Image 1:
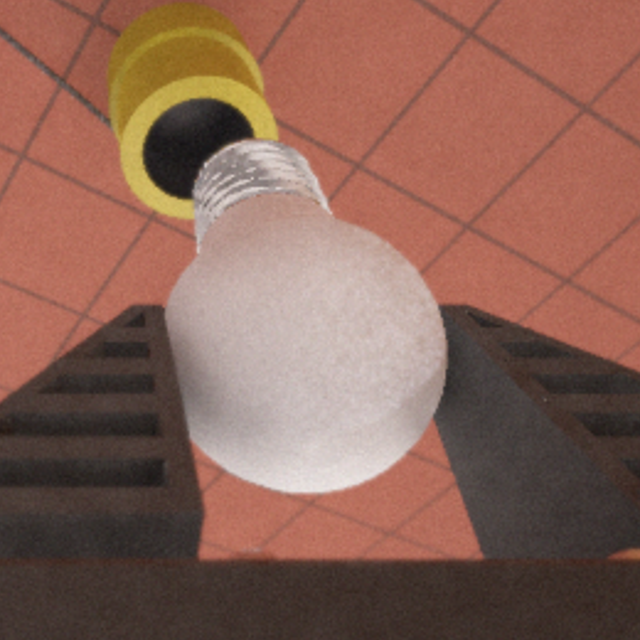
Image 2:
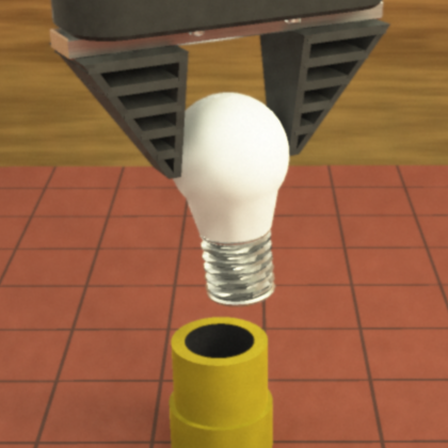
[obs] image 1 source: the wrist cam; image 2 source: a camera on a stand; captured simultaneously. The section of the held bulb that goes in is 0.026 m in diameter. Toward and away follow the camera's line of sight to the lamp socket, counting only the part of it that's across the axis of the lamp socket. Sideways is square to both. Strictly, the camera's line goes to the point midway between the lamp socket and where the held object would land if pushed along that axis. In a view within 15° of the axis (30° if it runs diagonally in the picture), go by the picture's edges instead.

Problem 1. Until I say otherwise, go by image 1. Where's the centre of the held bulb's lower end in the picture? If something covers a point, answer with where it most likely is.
[252, 192]
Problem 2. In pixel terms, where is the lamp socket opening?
[198, 151]
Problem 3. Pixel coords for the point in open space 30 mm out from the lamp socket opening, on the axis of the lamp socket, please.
[217, 219]
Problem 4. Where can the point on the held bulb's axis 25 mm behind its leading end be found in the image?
[269, 254]
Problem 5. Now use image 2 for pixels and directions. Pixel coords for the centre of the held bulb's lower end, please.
[240, 291]
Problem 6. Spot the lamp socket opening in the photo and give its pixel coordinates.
[219, 340]
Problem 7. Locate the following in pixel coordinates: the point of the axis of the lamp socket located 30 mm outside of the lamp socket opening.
[217, 268]
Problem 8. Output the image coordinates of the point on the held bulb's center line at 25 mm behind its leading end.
[235, 229]
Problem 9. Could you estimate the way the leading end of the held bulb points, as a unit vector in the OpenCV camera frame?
[0.08, 0.87, 0.49]
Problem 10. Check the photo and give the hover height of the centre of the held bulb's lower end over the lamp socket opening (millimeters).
18.4
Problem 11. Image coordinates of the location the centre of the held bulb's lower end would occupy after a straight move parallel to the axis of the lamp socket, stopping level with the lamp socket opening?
[241, 334]
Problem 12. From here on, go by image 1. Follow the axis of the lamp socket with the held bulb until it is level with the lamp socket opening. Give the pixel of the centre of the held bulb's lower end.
[237, 152]
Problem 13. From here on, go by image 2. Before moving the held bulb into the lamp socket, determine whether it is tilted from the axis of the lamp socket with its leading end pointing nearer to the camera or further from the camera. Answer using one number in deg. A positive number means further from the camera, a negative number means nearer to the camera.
0
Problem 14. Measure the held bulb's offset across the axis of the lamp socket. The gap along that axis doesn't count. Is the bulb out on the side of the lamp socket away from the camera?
Yes
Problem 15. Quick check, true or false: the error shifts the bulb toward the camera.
False
